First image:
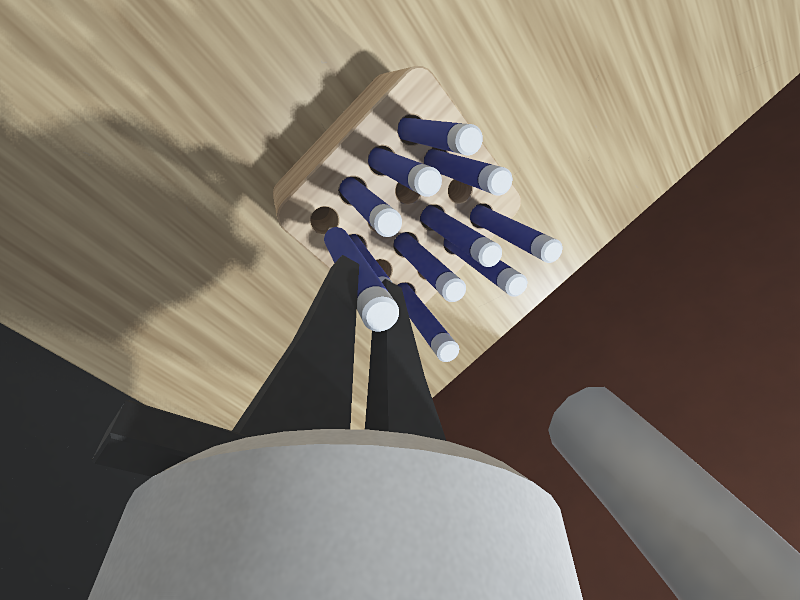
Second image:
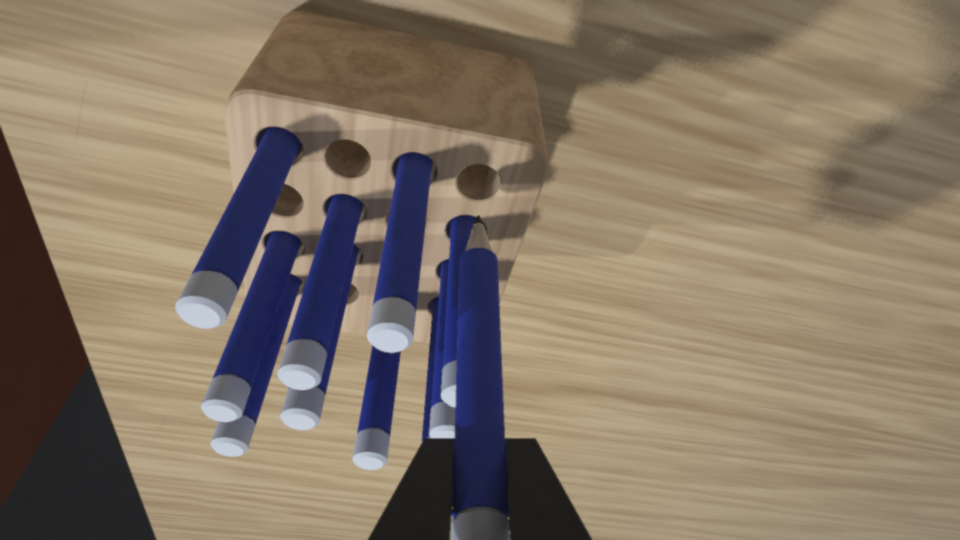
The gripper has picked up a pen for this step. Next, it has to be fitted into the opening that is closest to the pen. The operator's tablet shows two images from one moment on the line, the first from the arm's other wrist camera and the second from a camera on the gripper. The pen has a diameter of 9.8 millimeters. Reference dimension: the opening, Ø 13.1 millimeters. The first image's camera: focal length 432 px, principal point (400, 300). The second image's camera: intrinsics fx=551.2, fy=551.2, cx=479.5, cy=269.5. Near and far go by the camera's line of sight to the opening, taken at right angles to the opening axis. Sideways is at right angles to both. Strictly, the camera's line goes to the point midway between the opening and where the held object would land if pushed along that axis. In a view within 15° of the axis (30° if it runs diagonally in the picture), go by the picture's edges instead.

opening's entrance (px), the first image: (324, 220)
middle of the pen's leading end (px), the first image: (329, 228)
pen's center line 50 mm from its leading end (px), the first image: (351, 264)
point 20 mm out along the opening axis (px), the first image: (331, 231)
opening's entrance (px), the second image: (478, 183)
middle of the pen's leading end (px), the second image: (478, 216)
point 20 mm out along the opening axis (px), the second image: (478, 227)
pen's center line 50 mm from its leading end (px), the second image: (479, 365)
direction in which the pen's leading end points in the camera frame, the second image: [-0.01, -0.71, 0.71]
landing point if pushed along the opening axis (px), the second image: (478, 184)
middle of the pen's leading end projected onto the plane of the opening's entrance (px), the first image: (325, 220)
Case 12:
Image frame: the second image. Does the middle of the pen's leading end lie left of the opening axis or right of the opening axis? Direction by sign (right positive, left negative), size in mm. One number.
0
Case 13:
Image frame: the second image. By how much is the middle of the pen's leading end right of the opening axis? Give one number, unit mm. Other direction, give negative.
0
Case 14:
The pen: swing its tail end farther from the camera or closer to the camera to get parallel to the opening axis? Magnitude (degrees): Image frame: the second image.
0 degrees
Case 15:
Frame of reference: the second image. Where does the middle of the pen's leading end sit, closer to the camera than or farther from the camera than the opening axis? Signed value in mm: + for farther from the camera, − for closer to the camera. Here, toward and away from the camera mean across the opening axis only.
0
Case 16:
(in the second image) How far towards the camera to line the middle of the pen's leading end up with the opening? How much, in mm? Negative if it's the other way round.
0
